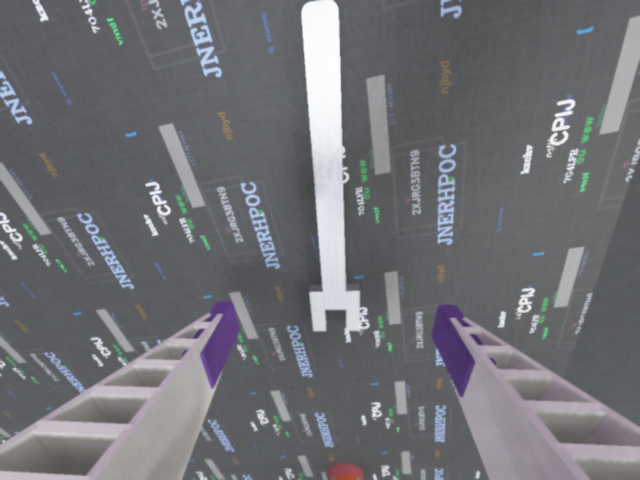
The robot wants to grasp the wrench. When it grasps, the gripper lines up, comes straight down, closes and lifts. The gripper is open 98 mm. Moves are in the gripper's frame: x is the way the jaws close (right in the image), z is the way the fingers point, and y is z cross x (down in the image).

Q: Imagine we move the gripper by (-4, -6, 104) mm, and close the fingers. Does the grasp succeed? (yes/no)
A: no
